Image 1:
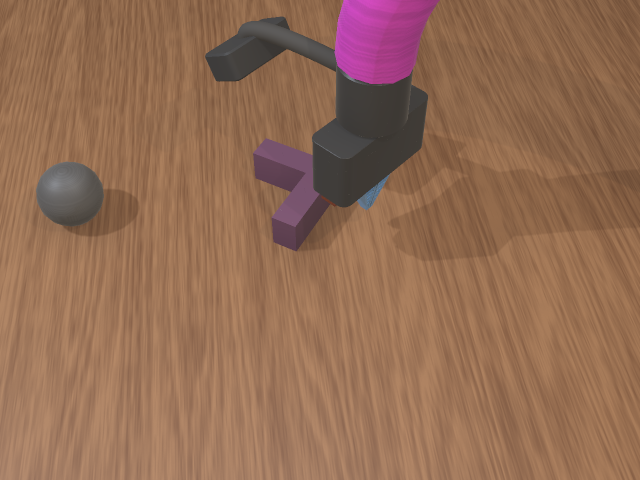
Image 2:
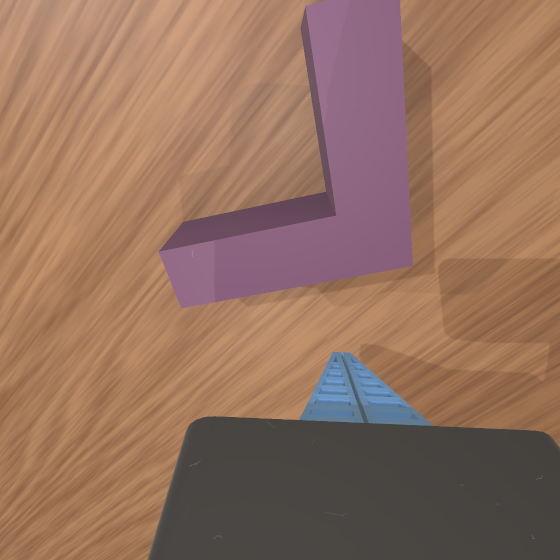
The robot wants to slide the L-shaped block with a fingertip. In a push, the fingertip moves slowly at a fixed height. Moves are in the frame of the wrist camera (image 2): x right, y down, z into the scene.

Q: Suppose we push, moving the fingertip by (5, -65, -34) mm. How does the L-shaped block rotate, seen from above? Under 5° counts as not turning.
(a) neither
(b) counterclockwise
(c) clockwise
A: b

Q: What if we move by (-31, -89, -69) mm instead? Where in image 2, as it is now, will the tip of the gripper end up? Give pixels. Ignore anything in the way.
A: (251, 24)
